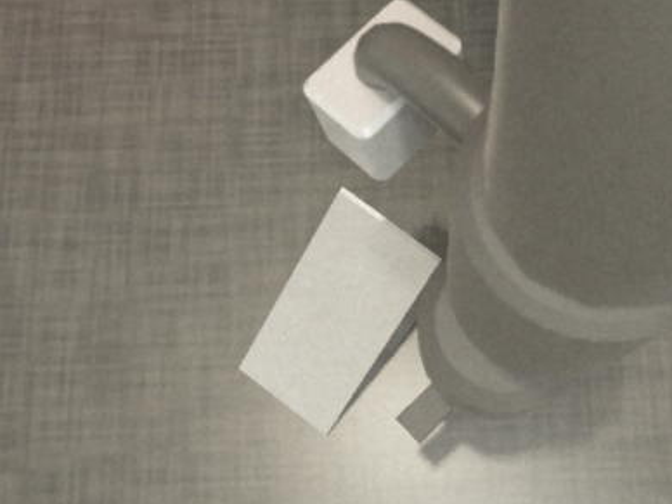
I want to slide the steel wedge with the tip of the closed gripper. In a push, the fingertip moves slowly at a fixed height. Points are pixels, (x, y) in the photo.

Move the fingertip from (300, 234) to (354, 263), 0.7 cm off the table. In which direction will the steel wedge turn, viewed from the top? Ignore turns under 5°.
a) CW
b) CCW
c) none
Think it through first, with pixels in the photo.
In the photo, it goes mostly right.
The center of mass is at (354, 299). Projected to the push's height, it's at (356, 304).
The push's line passes above the center of mass.
Pushing right, above the center of mass, turns it clockwise.
Answer: a
